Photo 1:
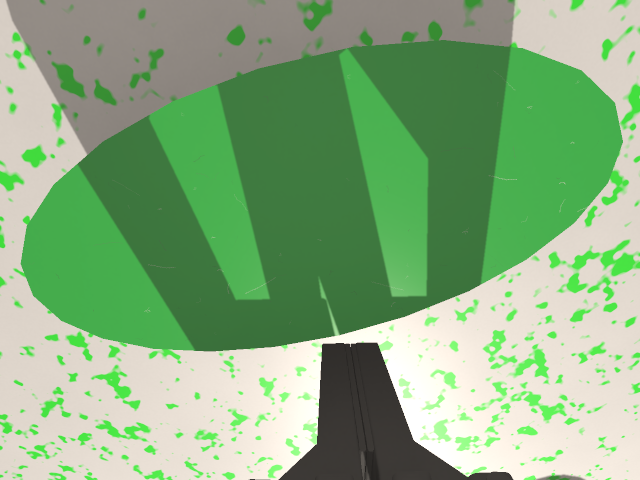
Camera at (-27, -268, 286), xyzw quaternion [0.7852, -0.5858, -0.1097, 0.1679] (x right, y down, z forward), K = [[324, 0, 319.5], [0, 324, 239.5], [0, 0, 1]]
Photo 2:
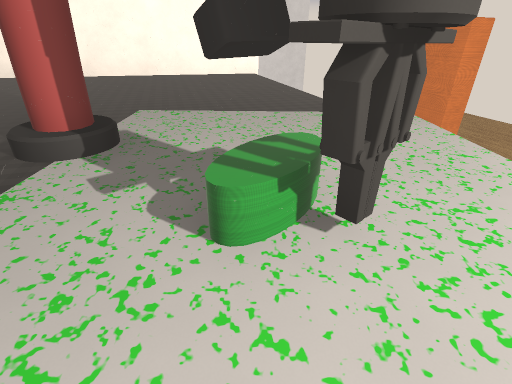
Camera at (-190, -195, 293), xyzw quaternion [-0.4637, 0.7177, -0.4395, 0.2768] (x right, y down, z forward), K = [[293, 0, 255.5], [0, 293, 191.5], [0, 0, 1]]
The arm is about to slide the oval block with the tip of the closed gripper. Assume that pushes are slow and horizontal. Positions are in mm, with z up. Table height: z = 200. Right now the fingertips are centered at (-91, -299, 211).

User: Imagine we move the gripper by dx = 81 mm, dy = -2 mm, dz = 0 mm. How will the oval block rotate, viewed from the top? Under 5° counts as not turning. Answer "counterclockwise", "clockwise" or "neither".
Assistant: counterclockwise

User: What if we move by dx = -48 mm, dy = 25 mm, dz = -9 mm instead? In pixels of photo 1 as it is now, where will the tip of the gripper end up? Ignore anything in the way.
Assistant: (239, 427)
